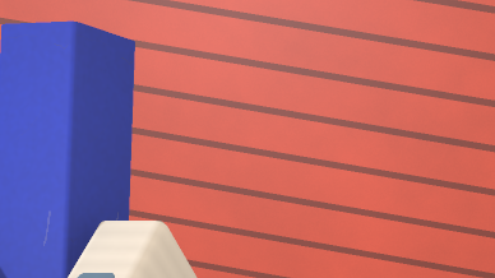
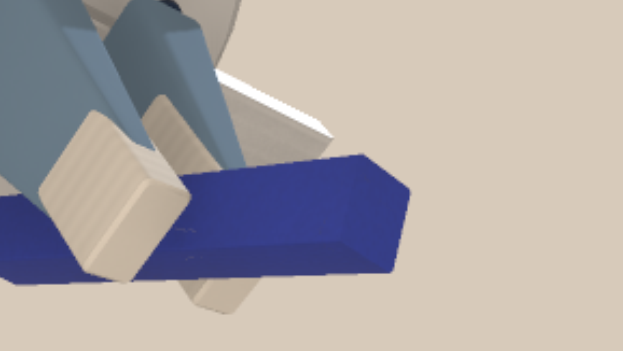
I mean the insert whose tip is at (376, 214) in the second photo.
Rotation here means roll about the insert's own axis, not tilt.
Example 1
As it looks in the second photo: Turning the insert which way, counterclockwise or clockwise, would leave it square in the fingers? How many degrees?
8° counterclockwise
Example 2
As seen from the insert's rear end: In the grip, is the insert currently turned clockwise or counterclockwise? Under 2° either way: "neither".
Counterclockwise
